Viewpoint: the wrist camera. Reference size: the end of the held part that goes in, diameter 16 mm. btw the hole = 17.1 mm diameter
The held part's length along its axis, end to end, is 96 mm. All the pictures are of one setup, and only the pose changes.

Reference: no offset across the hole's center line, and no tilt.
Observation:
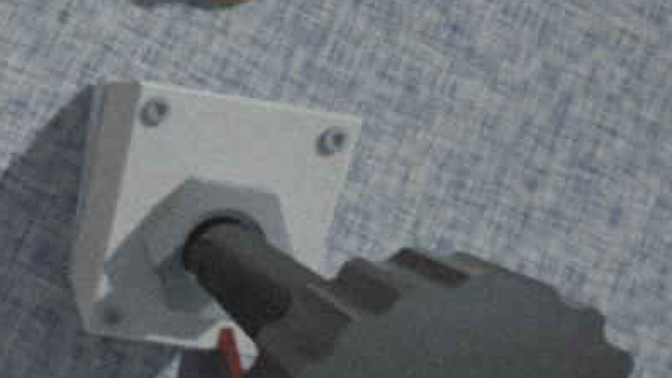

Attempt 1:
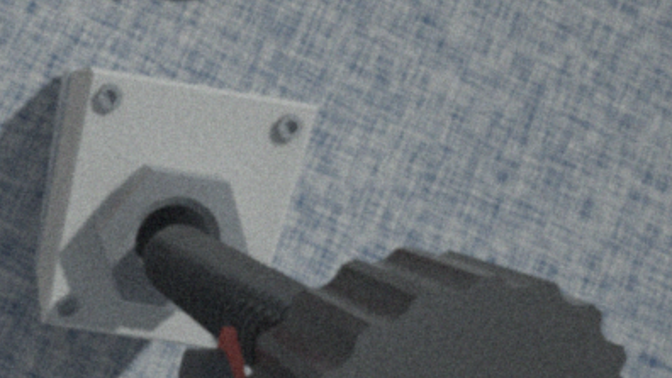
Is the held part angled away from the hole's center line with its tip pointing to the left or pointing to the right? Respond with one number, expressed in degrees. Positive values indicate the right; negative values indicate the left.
-7
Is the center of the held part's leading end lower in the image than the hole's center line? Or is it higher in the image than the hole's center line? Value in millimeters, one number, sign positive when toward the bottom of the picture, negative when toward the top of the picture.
3
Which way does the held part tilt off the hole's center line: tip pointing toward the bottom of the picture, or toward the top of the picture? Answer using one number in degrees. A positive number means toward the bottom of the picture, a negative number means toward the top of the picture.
0
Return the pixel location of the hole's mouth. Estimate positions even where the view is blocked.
[173, 243]

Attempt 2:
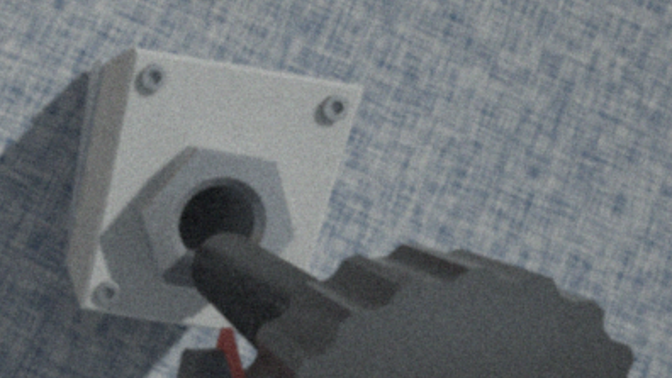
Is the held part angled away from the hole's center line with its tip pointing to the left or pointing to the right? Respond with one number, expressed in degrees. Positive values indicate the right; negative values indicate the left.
0
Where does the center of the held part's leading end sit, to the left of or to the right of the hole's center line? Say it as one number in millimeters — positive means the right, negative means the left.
2
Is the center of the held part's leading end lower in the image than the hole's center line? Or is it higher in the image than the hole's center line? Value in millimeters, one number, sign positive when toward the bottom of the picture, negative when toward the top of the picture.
9
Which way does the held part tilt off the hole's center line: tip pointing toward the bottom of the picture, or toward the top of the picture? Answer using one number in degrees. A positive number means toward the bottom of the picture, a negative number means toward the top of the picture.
0
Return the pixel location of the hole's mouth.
[218, 225]

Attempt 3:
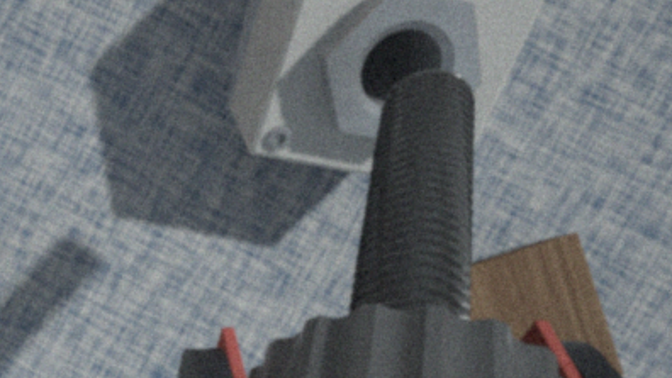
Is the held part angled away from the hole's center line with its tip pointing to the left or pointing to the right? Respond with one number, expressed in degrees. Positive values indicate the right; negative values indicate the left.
13
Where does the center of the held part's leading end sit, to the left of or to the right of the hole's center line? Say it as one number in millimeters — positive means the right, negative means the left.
-4
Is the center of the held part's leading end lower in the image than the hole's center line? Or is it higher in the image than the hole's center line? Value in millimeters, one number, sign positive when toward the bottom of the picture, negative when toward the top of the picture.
1
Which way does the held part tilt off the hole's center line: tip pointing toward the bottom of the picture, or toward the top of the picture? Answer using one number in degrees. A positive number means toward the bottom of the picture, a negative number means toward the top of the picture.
-17
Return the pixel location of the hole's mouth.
[403, 71]
